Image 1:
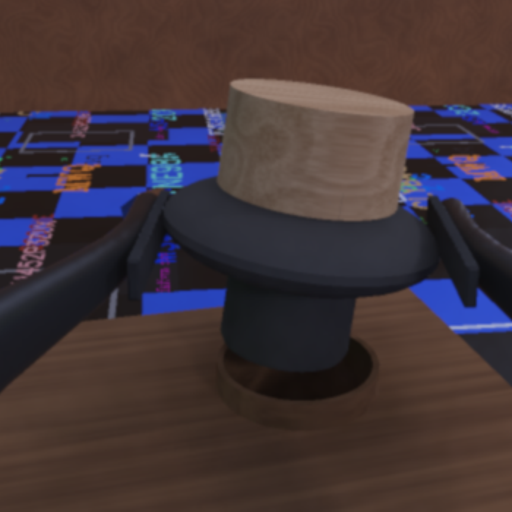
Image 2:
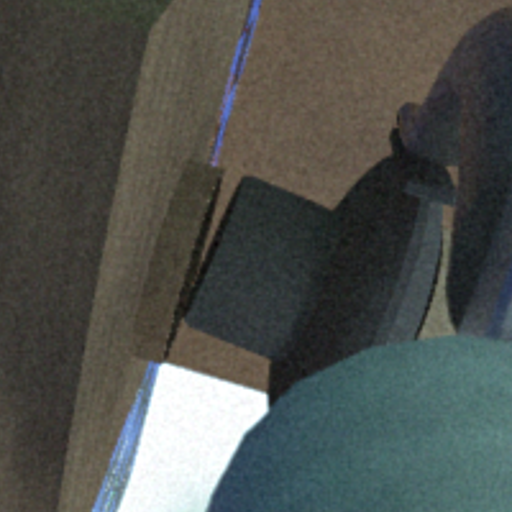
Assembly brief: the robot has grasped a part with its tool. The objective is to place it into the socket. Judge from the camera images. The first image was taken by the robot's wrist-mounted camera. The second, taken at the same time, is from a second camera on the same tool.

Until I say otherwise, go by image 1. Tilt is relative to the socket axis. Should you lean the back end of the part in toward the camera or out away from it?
toward
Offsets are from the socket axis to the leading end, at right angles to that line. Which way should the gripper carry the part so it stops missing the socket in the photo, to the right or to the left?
It should carry it to the right.
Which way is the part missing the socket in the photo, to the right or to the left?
It's missing it to the left.
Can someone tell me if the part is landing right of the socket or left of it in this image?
It's landing left of it.
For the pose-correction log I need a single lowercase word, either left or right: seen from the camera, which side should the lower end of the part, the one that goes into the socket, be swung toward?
right
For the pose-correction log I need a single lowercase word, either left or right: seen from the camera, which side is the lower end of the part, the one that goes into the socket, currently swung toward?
left
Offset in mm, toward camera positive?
-3 mm
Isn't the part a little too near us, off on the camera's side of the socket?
No
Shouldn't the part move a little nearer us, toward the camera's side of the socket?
Yes
